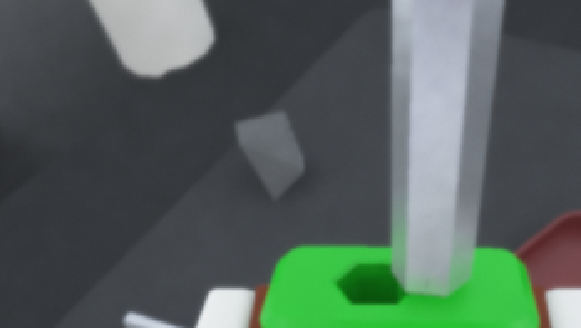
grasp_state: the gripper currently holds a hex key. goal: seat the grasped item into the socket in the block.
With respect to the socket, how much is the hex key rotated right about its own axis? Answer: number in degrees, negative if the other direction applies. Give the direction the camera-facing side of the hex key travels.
-8

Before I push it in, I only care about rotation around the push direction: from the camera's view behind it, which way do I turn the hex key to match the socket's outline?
Counterclockwise

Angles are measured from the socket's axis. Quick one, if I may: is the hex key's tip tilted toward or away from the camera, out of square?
Toward

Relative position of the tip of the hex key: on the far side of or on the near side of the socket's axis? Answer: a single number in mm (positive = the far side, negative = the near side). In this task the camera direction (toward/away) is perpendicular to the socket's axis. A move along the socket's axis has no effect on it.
+0.1

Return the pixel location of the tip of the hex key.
(430, 278)

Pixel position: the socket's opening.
(376, 280)

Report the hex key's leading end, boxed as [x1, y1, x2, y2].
[398, 262, 463, 296]

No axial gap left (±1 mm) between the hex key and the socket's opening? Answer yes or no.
yes

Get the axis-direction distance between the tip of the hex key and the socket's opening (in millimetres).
0.3 mm

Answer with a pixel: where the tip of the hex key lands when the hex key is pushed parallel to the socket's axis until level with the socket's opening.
(430, 280)

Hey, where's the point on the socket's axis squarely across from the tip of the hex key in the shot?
(376, 278)
